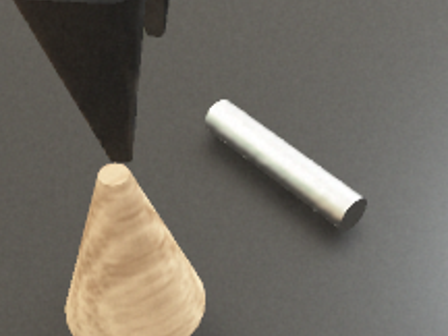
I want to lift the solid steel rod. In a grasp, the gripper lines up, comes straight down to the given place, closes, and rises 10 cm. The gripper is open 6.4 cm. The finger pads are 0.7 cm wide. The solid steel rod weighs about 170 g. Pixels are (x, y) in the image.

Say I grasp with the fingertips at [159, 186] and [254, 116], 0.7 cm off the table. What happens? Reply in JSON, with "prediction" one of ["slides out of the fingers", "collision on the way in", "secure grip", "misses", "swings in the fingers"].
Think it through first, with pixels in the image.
Way in: clear.
The fingers overlap it by 1.1 cm from their tips.
Width at the pads: 1.7 cm
Once gripped, the pads press on it about 5° from head-on.
Weight: about 170 g
Center of mass: [282, 162], 3.3 cm horizontally from the middle of where it's gripped
The pads can hold that.
Answer: {"prediction": "secure grip"}
